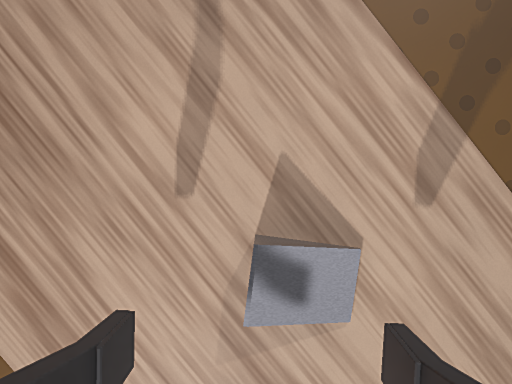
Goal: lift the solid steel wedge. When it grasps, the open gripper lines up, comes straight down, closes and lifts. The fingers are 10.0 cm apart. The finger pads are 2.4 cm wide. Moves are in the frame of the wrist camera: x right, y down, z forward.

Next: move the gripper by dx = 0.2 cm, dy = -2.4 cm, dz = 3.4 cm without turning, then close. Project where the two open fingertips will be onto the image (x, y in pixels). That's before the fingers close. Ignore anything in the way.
[161, 263] and [361, 272]

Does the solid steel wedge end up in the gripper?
No.
